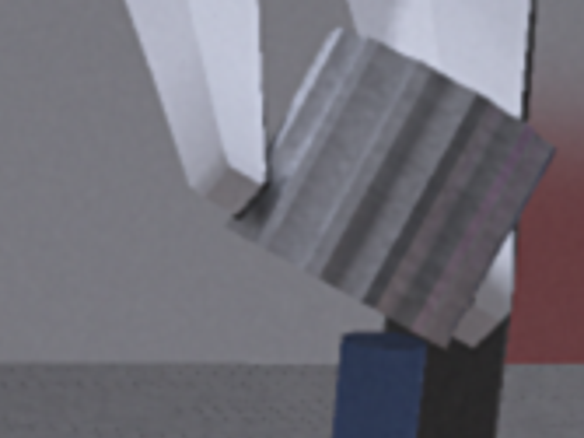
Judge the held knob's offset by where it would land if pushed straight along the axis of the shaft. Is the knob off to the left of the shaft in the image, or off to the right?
It's off to the left.

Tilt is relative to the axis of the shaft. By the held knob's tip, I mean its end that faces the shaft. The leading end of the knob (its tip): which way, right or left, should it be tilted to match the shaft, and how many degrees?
Right, 24°

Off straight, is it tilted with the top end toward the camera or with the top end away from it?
Top away

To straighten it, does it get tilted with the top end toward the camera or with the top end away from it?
Top toward

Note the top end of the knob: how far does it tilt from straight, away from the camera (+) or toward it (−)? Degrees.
11°

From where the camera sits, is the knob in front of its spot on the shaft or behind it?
in front

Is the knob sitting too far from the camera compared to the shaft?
No

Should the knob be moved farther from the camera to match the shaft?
Yes
